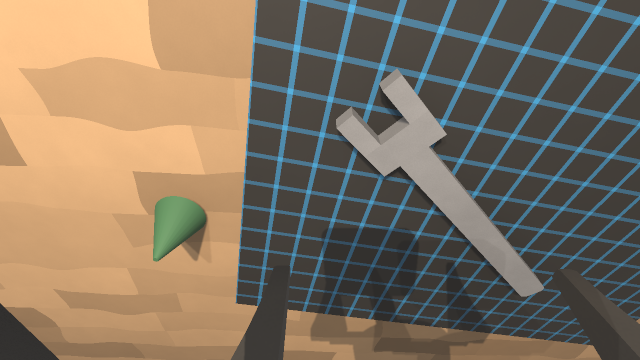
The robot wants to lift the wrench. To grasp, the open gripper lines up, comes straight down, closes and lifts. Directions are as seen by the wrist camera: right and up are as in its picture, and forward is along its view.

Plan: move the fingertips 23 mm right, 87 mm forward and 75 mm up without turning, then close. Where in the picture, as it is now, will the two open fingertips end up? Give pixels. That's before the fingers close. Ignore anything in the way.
(342, 100) and (477, 102)

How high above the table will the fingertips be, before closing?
5 mm

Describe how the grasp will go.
It swings in the fingers, since they grip too far from its center of mass.
